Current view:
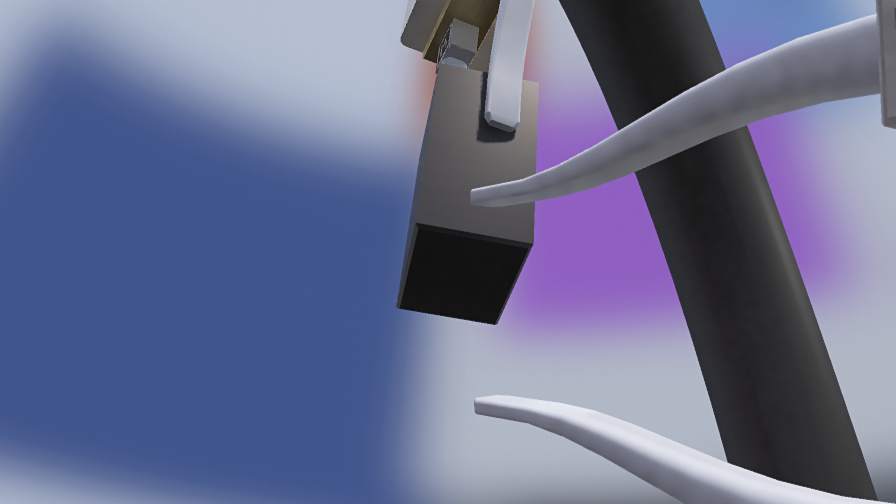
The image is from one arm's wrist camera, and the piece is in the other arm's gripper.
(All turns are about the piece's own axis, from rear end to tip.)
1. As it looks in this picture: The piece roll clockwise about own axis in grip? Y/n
No

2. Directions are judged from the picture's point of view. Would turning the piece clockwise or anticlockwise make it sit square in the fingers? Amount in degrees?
11.4 degrees clockwise
